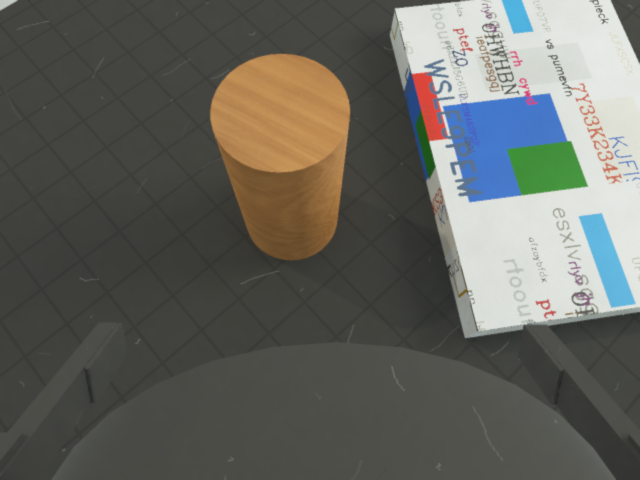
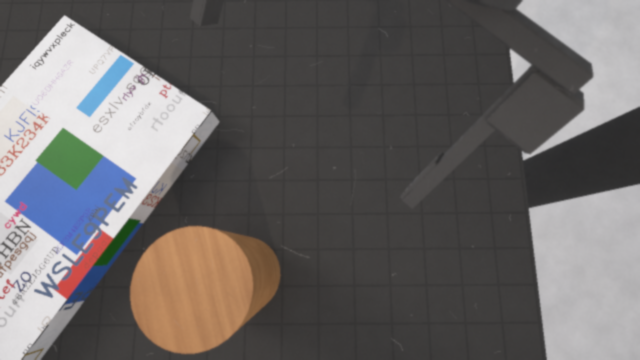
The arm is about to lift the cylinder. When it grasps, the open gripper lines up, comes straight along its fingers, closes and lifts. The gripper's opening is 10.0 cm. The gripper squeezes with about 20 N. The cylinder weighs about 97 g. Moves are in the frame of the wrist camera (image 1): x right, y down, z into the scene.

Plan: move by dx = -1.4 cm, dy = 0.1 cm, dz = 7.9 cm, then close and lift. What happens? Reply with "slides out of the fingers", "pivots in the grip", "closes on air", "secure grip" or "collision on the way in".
closes on air

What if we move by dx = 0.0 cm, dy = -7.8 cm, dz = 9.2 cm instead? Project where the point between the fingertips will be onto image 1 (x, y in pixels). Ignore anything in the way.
(322, 121)

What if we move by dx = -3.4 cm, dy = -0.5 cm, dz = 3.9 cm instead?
(220, 300)

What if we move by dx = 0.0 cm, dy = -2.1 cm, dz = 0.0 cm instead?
(323, 255)

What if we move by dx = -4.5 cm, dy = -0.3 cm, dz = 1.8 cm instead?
(169, 317)
